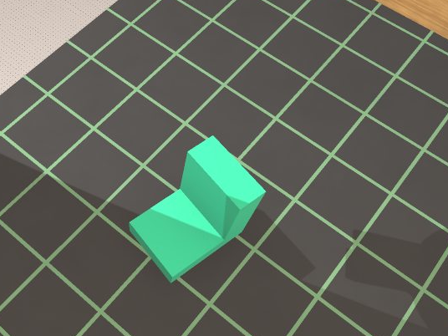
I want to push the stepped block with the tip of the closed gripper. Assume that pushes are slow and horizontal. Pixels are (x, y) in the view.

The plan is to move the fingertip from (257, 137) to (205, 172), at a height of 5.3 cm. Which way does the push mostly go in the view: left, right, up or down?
left

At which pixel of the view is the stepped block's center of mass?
(202, 208)

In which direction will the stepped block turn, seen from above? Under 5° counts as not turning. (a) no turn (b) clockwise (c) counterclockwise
c
